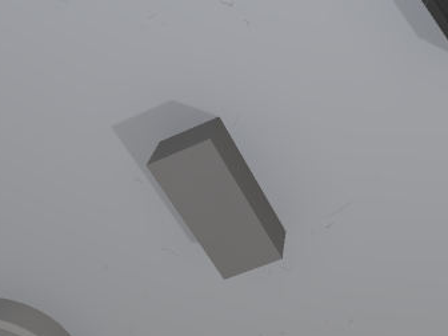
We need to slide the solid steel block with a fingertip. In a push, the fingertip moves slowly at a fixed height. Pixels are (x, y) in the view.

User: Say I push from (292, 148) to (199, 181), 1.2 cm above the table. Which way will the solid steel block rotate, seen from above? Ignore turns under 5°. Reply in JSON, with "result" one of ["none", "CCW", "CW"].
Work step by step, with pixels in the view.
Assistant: In the view, it goes mostly left.
The center of mass is at (221, 201).
The push's line passes above the center of mass.
Pushing left, above the center of mass, turns it counterclockwise.
Answer: {"result": "CCW"}
